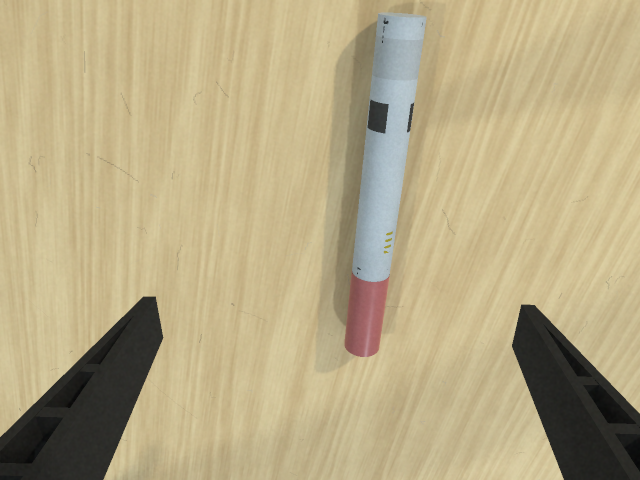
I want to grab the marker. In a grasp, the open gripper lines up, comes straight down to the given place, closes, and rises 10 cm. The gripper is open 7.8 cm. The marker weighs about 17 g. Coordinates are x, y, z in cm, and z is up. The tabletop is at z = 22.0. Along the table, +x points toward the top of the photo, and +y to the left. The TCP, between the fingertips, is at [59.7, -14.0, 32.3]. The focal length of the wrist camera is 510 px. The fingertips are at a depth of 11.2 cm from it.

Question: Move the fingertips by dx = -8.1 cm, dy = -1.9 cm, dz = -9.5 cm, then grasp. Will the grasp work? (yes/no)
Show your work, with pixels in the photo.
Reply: Open fingertips: [290, 336] and [462, 340]
Their height above the table: 0.9 cm
Way in: clear.
The fingers overlap it by 0.8 cm from their tips.
Width at the pads: 1.6 cm
Once gripped, the pads press on it about 5° from head-on.
Weight: about 17 g
Center of mass: [378, 208], 6.6 cm horizontally from the middle of where it's gripped
The pads can hold that.
Answer: yes
